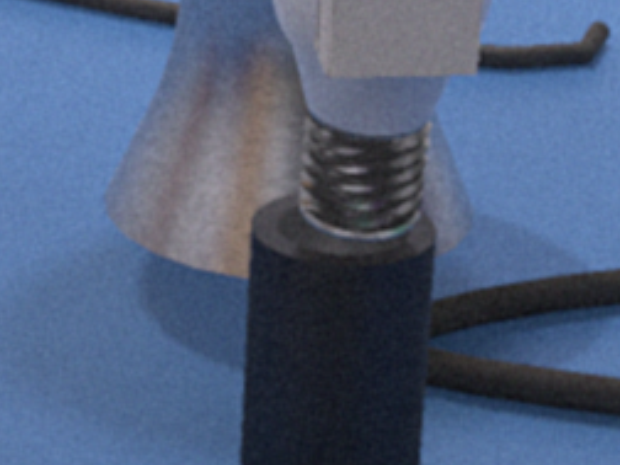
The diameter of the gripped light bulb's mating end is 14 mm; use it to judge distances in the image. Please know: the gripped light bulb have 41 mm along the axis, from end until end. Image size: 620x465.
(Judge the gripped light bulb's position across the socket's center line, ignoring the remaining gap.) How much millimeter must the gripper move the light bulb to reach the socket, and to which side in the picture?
1.6 mm to the left

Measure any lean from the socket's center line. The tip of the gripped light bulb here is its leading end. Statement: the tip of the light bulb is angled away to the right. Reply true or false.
false

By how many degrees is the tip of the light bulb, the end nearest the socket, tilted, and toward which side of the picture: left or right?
2.0° to the left

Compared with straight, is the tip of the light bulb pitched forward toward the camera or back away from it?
The tip is pitched back away from the camera.

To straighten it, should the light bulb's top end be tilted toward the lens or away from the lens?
Away from the lens, 8.5 degrees.

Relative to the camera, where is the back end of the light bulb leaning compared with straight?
Toward the camera

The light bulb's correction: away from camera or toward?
Away from the camera.
